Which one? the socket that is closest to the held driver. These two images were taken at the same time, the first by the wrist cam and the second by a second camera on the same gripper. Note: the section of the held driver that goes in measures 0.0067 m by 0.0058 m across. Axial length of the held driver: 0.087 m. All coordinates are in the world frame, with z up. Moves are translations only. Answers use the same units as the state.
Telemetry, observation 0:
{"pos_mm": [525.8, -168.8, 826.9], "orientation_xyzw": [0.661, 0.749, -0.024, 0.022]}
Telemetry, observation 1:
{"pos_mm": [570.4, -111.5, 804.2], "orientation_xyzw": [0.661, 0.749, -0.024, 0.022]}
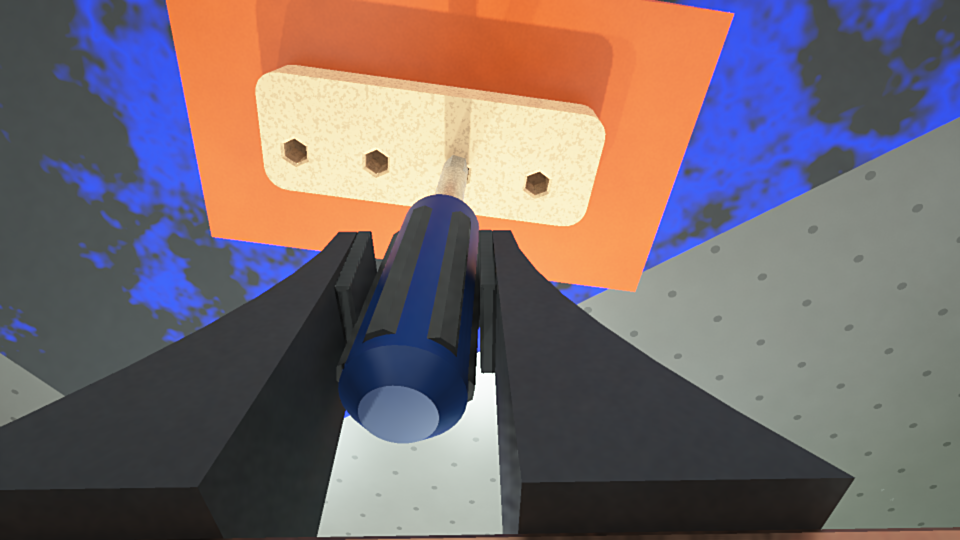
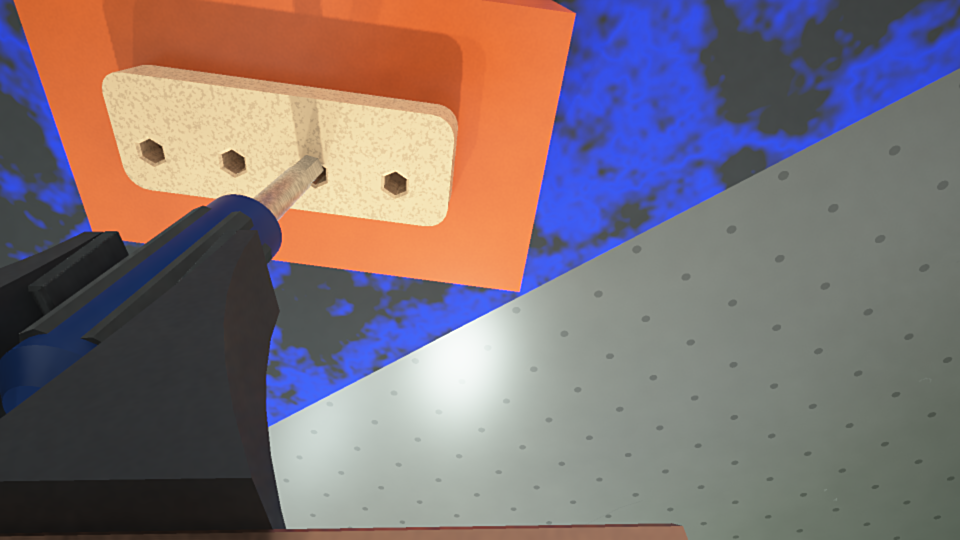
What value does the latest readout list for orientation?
[0.661, 0.749, -0.024, 0.022]
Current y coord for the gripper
-111.5
